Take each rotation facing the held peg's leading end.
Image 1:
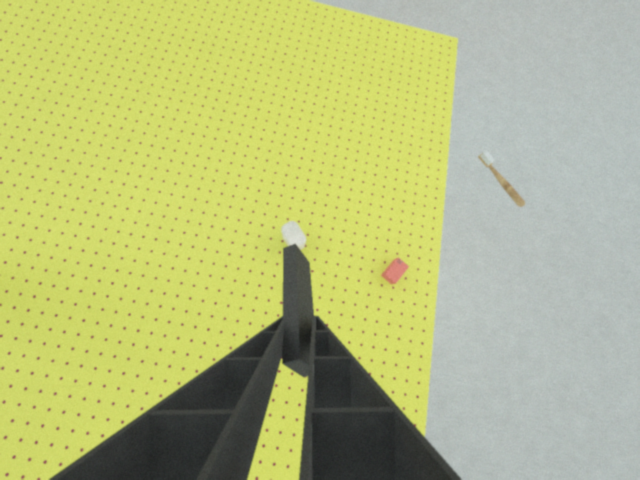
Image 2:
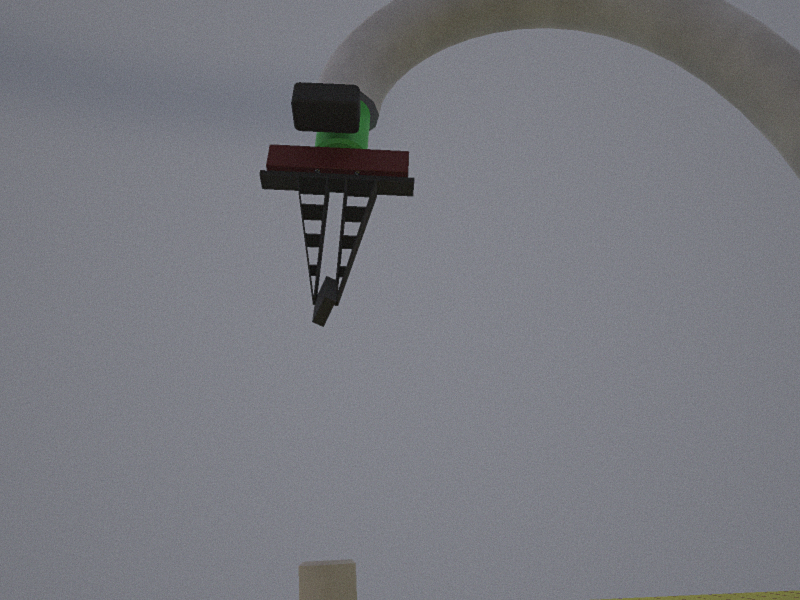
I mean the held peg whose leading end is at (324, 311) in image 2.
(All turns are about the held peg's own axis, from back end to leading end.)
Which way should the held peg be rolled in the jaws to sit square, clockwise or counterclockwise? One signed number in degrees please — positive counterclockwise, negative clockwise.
+23
